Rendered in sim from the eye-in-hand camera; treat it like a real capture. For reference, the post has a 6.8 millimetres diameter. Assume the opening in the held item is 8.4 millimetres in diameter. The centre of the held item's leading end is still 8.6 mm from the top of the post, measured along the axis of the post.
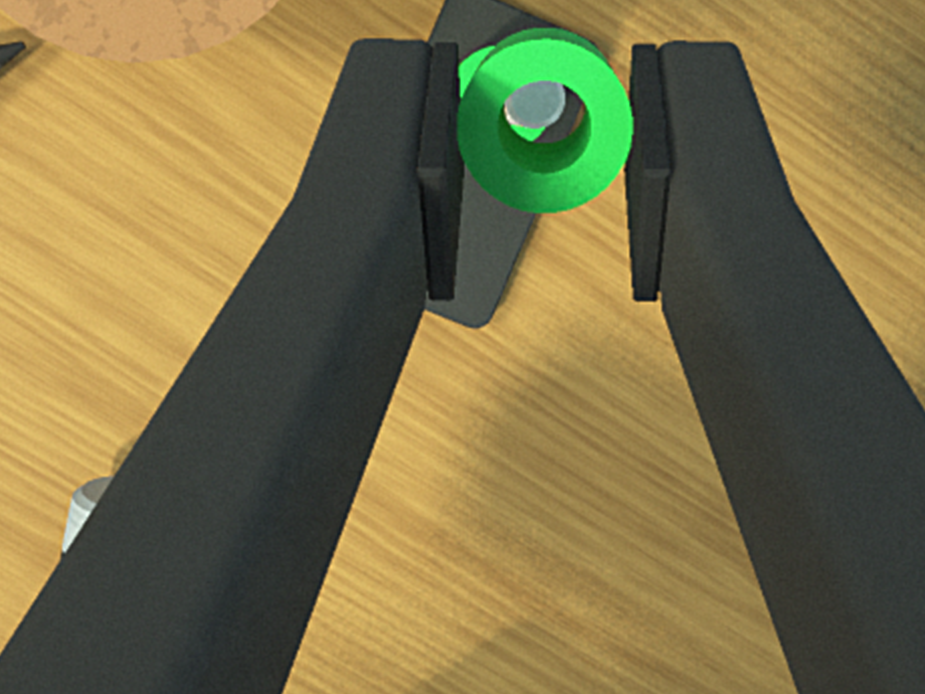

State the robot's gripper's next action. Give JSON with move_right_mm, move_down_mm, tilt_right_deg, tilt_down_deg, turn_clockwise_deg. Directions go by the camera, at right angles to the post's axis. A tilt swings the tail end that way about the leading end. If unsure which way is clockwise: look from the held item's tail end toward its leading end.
{"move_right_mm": 0.0, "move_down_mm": -0.5, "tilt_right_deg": 7, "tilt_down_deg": -7, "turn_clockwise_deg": 0}
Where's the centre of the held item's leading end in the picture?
(544, 103)
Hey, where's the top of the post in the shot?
(535, 98)
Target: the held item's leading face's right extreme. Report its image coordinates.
(620, 104)
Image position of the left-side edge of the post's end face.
(511, 98)
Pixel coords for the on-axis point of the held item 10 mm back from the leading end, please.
(544, 116)
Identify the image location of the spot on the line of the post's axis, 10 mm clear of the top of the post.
(546, 98)
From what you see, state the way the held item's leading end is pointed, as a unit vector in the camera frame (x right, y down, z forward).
[-0.01, -0.11, 0.99]
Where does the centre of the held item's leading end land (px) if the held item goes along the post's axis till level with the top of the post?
(535, 102)
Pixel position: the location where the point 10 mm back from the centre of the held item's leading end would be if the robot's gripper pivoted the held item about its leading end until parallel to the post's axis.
(557, 103)
